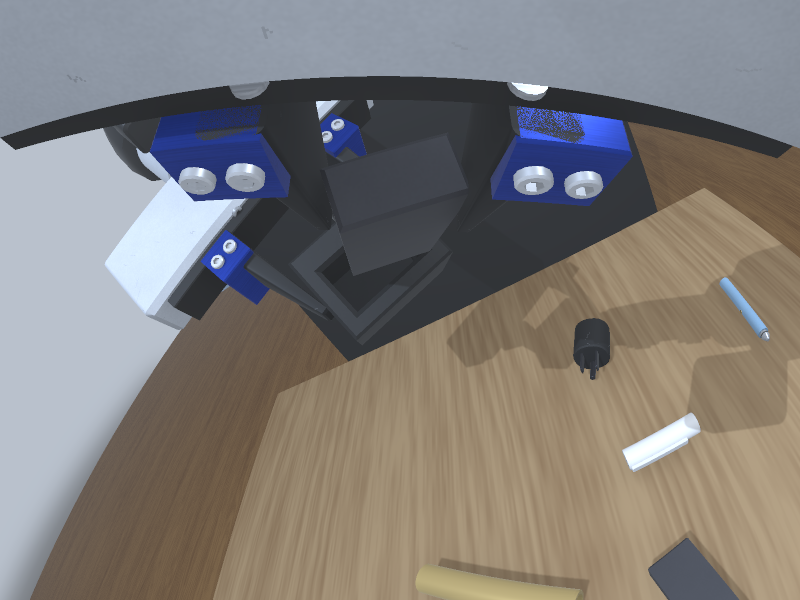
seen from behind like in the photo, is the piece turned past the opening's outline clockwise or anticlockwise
clockwise
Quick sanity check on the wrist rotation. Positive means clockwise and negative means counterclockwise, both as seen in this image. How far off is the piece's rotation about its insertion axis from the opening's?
24°
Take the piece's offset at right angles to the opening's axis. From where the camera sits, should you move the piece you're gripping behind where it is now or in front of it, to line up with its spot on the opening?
In front
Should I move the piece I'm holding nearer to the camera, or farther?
I should move it nearer.
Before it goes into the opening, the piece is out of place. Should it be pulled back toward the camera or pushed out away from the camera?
Pulled back
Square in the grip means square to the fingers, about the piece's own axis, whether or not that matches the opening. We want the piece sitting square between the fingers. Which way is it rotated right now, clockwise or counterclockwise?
Right now it's rotated counterclockwise, by 20°.
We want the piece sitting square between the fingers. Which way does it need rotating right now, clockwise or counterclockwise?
It needs rotating clockwise, by 20°.
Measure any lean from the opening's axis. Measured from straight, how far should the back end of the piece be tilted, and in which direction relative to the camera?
5°, away from the camera
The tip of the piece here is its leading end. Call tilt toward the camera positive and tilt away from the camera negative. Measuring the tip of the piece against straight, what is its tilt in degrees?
-5°
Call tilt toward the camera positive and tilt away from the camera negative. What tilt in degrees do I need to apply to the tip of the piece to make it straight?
+5°
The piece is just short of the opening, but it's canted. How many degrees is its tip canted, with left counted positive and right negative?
+2°
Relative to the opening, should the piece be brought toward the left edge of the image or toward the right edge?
It should be brought toward the left edge.
